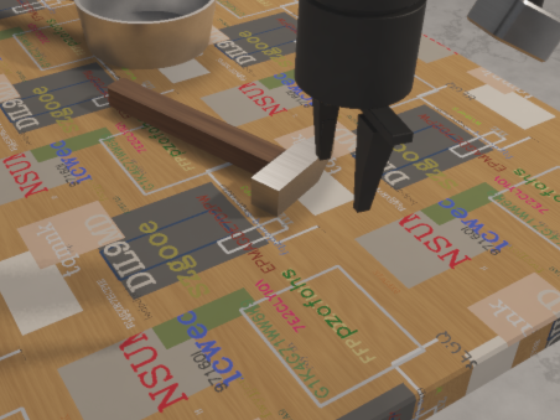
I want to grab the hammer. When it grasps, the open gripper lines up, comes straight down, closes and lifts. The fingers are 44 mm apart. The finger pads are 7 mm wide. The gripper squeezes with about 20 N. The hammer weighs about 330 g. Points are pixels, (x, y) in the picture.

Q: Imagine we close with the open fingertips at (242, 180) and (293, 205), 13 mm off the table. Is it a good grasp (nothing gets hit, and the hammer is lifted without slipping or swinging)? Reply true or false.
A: true
